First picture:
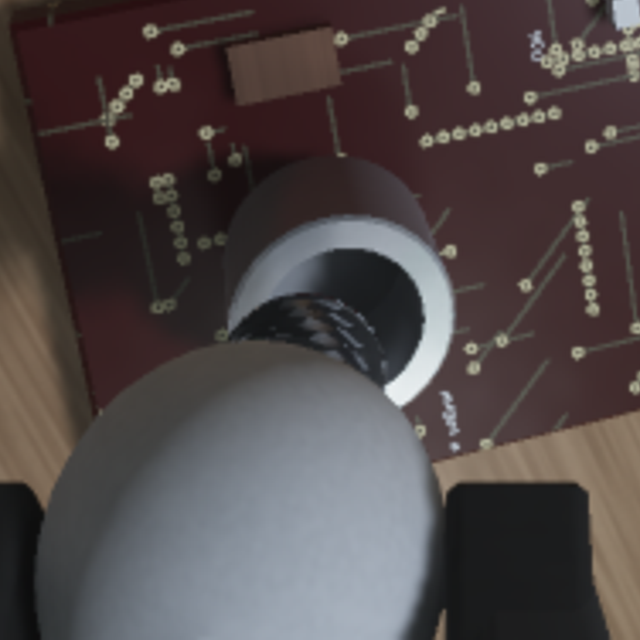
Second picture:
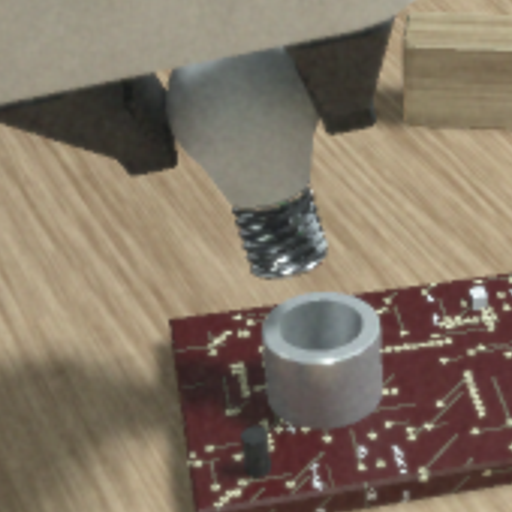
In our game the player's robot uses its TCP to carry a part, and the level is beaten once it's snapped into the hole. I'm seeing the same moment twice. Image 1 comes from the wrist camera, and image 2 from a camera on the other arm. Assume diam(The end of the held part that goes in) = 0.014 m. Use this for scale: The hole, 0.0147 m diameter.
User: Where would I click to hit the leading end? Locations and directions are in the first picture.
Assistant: (303, 374)
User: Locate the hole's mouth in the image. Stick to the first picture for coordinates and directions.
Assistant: (343, 325)
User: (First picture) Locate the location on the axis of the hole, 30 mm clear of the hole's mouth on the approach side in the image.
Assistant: (390, 530)
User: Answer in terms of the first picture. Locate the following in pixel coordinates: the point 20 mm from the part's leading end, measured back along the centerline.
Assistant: (268, 484)
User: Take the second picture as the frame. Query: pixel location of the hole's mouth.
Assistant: (320, 325)
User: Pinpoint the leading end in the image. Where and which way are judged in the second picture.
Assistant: (290, 261)
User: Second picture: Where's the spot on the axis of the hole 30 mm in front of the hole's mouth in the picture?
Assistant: (311, 178)
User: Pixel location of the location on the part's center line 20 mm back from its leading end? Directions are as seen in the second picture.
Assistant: (259, 155)
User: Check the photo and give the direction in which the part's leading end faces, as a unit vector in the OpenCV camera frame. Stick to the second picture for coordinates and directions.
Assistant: [0.17, 0.87, 0.46]
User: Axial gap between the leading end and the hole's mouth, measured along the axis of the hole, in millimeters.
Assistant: 12 mm
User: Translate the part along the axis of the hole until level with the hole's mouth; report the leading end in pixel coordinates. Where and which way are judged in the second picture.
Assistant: (294, 318)
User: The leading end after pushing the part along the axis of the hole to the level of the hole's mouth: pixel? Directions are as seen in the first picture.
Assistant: (292, 305)
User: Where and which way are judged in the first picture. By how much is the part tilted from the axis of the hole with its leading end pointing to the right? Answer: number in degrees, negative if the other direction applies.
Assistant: 9.5
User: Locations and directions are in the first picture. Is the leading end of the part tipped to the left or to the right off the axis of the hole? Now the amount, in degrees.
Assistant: 9.5 degrees right
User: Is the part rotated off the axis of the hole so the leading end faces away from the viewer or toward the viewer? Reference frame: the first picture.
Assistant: away
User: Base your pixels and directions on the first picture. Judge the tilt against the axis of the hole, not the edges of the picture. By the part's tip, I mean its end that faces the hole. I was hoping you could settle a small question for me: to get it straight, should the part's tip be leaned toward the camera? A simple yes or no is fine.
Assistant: Yes
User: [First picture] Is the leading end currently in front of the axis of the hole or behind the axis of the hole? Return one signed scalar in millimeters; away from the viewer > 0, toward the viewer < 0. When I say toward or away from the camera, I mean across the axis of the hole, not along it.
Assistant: -3
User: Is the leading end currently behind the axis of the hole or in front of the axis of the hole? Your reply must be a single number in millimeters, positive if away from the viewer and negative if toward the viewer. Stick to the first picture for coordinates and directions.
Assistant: -3
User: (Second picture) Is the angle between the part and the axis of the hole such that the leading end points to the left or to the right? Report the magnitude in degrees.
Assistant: 10.7 degrees right
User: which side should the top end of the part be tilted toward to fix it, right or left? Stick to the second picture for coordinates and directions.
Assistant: right
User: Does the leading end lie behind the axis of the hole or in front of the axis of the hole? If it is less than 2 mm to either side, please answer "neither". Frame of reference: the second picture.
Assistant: behind
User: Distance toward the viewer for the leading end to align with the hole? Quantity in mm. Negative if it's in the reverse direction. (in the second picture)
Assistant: 3
